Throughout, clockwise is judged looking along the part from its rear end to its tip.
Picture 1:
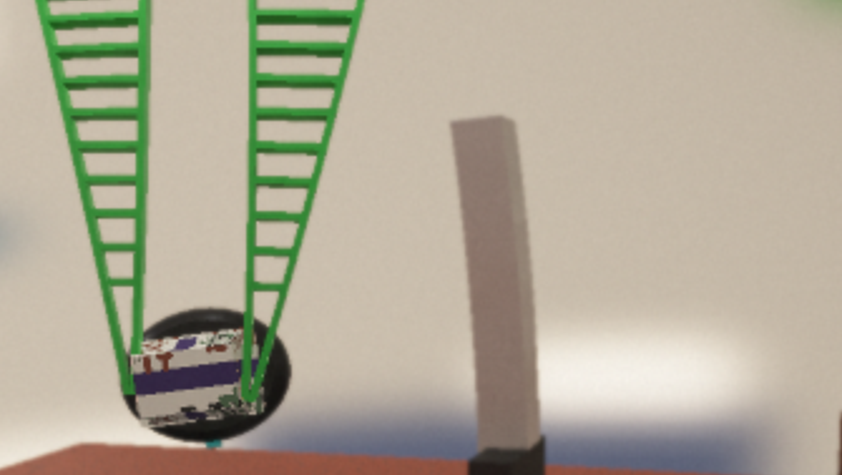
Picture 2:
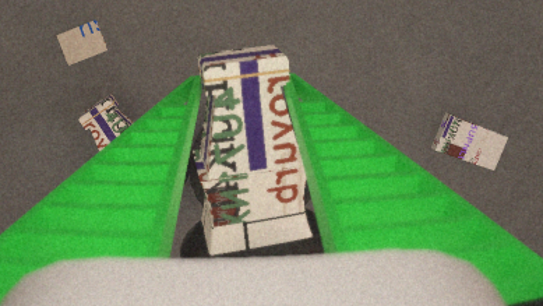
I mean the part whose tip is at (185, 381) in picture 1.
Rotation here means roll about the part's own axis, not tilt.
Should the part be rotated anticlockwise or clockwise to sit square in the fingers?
Anticlockwise
